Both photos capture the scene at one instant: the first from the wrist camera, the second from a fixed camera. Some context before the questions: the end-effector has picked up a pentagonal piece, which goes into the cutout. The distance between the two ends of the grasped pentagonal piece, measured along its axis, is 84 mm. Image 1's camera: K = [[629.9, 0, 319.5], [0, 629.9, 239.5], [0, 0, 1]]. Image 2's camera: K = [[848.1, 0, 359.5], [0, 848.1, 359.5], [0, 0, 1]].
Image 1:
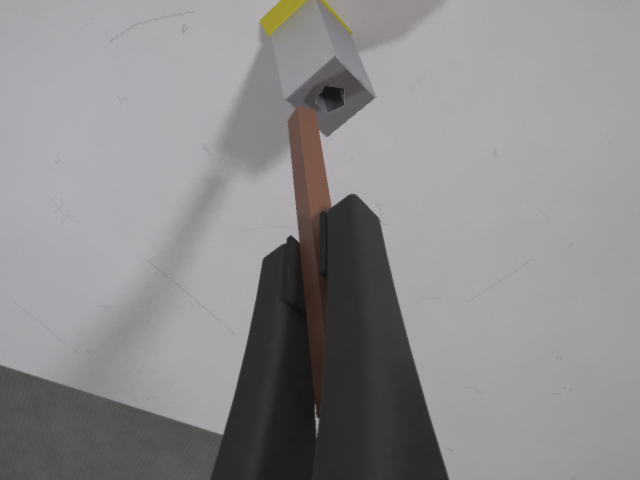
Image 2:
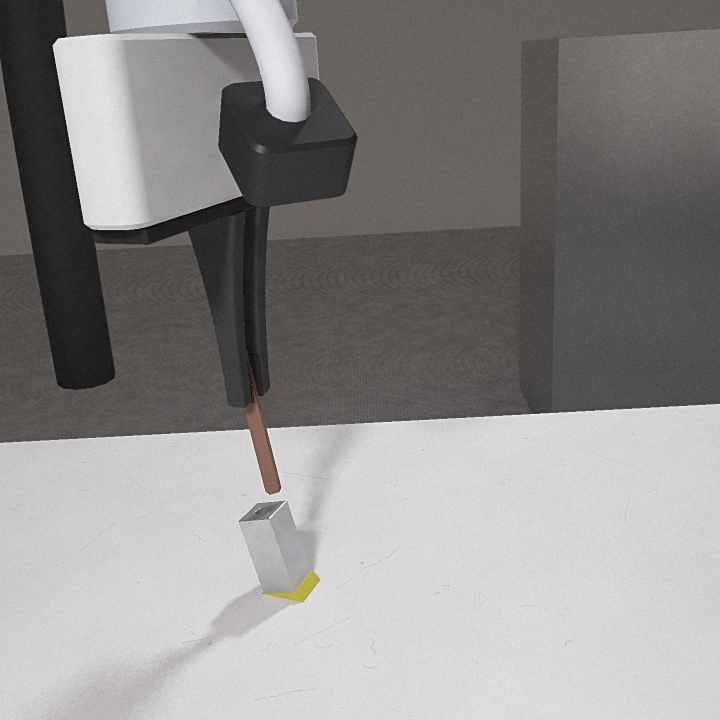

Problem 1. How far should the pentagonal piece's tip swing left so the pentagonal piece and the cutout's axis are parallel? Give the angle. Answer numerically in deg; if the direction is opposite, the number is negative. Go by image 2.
-4

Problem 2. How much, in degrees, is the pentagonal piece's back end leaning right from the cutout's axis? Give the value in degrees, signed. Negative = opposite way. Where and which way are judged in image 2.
+4

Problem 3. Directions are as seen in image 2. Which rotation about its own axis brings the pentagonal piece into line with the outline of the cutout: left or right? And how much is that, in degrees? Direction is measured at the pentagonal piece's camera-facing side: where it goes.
right, 1°

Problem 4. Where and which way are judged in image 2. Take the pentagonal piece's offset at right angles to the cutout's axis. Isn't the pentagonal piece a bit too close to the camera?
No

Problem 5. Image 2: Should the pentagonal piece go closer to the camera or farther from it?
Closer

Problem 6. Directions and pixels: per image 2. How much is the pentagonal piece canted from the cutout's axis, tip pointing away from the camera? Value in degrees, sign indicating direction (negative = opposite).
+2
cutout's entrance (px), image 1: (331,99)
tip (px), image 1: (303,118)
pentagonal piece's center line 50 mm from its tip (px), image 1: (321,256)
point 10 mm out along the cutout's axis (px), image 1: (338,121)
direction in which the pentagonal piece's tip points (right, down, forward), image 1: [-0.09, -0.66, 0.75]
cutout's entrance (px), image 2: (262,510)
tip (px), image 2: (273,491)
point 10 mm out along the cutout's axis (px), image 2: (255,490)
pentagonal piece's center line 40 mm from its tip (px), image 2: (252,408)
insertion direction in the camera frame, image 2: [0.28, 0.93, 0.23]
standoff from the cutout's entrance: 0.6 cm
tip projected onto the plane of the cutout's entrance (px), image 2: (277,502)
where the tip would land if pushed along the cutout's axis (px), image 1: (300,106)

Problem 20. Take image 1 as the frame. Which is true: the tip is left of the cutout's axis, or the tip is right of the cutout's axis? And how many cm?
left, 0.8 cm

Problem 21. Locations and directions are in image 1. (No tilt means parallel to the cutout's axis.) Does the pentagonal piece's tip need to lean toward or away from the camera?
It needs to lean toward the camera.

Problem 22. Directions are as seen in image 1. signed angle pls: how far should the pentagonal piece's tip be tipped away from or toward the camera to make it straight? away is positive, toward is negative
-3°
